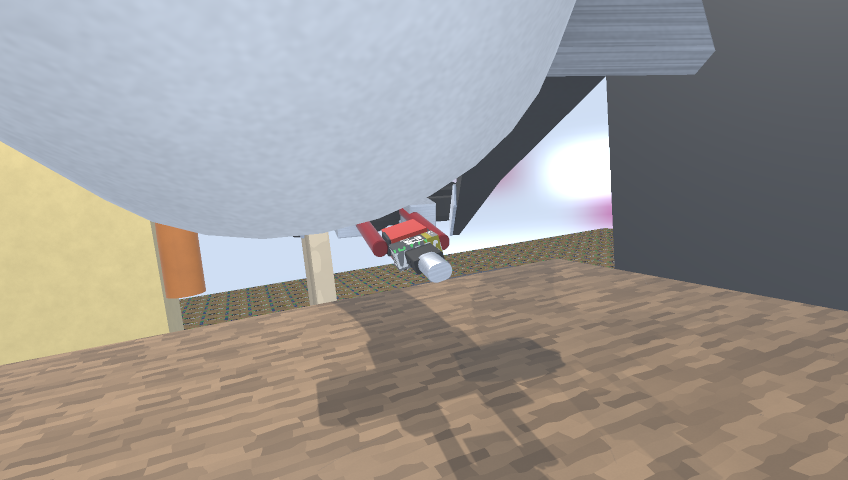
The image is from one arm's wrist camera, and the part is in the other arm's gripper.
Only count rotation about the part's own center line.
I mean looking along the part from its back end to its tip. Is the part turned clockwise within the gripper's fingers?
Yes
